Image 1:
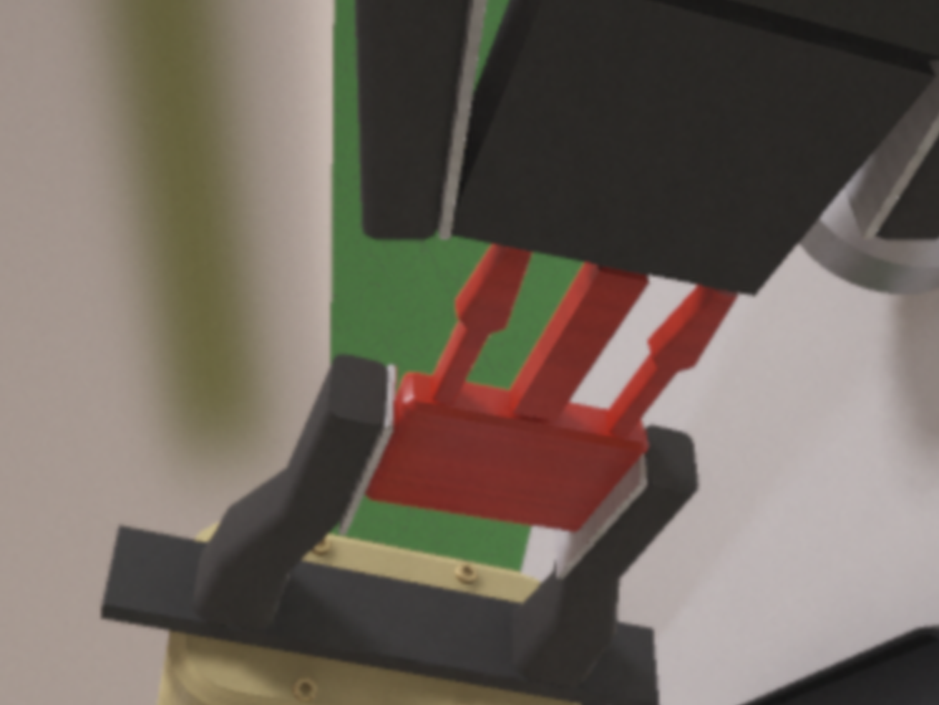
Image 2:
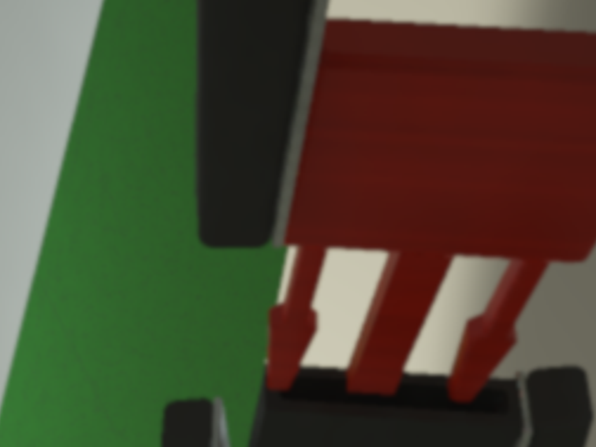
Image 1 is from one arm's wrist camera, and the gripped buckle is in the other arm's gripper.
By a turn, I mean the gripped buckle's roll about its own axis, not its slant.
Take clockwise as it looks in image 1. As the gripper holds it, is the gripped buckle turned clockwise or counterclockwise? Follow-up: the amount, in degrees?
Counterclockwise, 4 deg
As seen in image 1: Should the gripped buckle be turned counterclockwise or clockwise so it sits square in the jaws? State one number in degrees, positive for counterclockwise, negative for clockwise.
-4
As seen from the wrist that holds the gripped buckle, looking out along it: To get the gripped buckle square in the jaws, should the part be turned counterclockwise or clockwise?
Counterclockwise
